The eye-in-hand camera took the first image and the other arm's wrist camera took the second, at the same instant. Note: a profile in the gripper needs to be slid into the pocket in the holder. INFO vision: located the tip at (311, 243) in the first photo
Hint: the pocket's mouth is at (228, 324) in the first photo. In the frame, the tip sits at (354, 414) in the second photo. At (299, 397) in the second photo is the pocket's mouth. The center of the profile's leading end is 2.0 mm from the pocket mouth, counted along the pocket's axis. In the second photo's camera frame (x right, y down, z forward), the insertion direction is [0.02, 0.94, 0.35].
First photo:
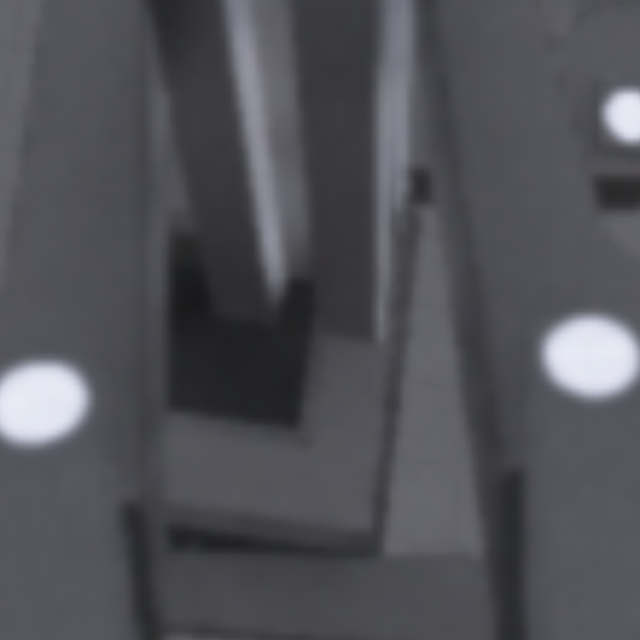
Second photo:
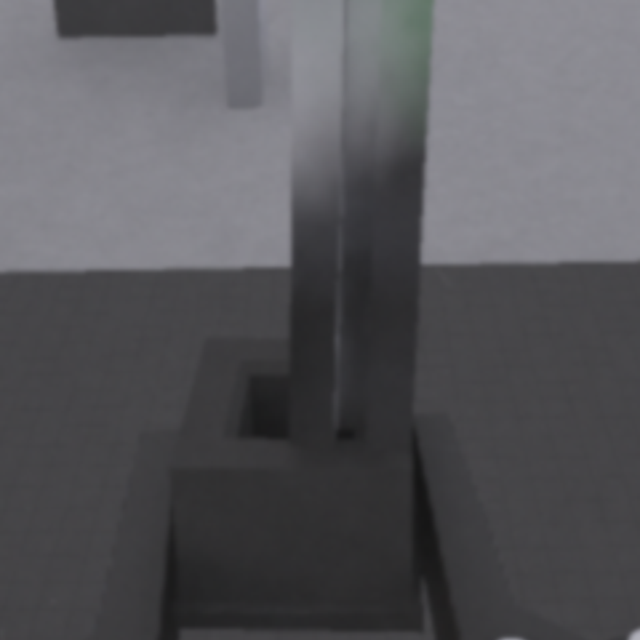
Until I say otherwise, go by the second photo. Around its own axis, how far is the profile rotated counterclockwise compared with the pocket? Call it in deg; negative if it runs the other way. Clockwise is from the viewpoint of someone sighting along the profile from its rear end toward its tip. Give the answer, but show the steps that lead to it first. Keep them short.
Across its tip, its midline runs from (295, 411) to (412, 418)
Matched to the pocket, that would run from (295, 412) to (412, 417)
So it's rolled about 2° clockwise
So: -2

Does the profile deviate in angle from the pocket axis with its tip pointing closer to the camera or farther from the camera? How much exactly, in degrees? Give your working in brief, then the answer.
Tip at (354, 414)
50 mm back along its center line: (365, 39)
If it were straight, that would be at (347, 41)
The difference has a component of 1.8 px farther from the camera
At about 2.6 px/mm, that's 1.8 / 2.6 = 0.7 mm
Its rear end leans asin(0.7 / 50) = 1° that way, so its tip points closer to the camera
So: closer, 1°

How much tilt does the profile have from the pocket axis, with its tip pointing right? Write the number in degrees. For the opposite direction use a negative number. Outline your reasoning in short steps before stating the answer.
Tip at (354, 414)
50 mm back along its center line: (365, 39)
If it were straight, that would be at (347, 41)
The difference has a component of 18.0 px right
At about 8.81 px/mm, that's 18.0 / 8.81 = 2.0 mm
Its rear end leans asin(2.0 / 50) = 2° that way, so its tip points left
So: -2

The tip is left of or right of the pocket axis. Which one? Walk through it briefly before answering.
Tip at (354, 414), pocket at (299, 397)
Gap along the axis ≈ 2.0 mm
Pushed straight in, it lands at (354, 427)
Its miss has a component of 54.0 px right
Scale that way ≈ 7.6 px/mm
Offset = 54.0 / 7.6 = 7.1 mm
So: right

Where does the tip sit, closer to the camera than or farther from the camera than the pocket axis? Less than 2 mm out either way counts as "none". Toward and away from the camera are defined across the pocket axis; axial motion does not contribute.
closer

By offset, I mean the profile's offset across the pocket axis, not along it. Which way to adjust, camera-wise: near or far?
Far.
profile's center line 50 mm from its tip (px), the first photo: (297, 80)
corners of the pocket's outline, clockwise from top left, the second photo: (249, 365), (358, 366), (354, 433), (235, 432)
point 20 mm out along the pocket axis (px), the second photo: (294, 265)
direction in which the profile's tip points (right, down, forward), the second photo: [-0.02, 0.94, 0.33]
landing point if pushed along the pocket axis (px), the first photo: (311, 247)

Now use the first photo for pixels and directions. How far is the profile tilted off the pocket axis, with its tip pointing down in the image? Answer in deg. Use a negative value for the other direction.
2
